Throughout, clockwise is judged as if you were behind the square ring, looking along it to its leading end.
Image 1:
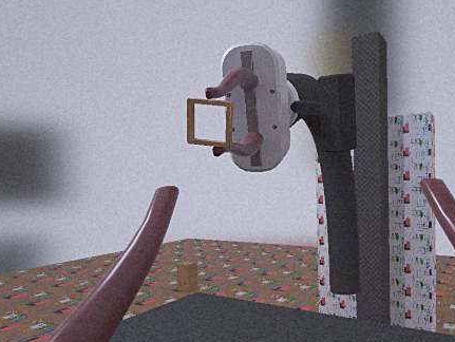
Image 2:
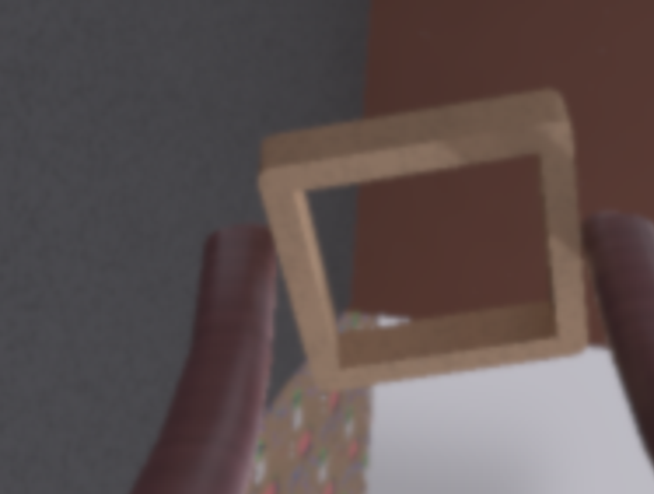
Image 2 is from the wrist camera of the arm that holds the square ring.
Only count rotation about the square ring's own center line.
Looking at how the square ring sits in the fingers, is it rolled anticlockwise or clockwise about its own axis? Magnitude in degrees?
anticlockwise, 9 degrees
